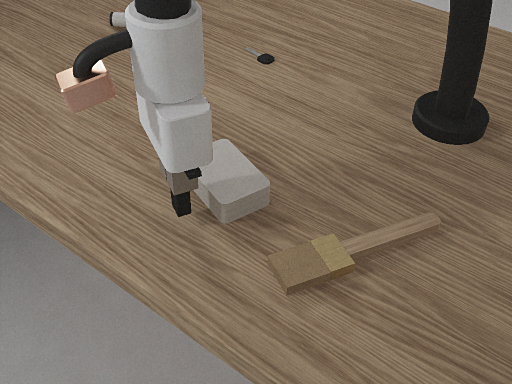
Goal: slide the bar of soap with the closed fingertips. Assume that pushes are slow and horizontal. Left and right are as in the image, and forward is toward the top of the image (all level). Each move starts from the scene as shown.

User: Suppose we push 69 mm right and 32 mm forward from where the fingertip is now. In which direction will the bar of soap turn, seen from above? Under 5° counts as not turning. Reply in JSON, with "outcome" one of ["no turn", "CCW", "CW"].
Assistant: {"outcome": "CCW"}

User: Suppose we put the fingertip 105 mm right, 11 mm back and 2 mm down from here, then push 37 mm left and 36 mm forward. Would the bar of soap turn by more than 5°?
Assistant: No

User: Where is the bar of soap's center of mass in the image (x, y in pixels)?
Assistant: (224, 179)

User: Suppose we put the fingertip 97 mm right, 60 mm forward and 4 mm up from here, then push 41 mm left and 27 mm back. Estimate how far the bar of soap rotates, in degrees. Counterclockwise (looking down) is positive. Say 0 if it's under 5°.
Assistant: -26

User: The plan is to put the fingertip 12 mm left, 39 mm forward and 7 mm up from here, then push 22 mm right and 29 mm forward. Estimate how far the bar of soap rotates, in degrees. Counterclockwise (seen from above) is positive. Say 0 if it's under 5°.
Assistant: -20

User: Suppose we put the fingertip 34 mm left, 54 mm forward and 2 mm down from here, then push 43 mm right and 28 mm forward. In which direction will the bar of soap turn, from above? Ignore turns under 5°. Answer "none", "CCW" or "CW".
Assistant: CW

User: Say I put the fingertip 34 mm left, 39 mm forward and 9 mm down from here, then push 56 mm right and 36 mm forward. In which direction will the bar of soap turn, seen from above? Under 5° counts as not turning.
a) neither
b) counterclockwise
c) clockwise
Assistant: c

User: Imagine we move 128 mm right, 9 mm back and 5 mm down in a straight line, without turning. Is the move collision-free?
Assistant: No

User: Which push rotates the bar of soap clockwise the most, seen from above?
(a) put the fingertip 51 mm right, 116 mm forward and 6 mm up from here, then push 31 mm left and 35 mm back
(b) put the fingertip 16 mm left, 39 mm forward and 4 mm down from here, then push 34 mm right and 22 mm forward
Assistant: (b)

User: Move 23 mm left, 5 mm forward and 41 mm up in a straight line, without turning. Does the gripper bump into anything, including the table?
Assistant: No.
